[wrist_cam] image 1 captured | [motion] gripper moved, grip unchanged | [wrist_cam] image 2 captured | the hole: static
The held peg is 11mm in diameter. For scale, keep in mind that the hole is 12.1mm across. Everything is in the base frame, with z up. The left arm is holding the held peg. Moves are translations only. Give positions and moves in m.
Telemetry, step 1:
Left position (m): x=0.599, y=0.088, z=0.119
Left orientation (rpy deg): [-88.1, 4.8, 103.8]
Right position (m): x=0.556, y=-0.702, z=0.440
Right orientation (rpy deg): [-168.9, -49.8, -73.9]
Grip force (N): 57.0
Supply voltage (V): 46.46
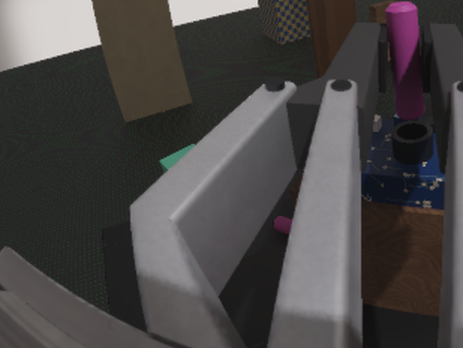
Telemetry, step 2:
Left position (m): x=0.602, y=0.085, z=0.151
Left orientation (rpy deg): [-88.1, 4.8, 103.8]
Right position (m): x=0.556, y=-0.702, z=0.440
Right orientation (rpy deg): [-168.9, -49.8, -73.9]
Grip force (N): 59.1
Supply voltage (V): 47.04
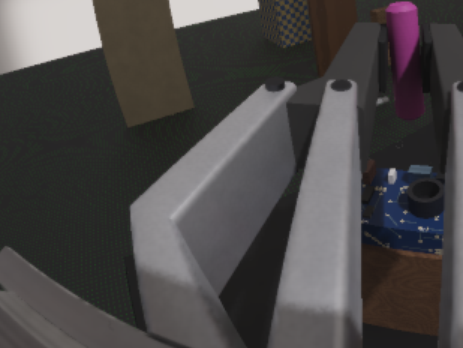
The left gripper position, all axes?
x=0.602, y=0.085, z=0.151
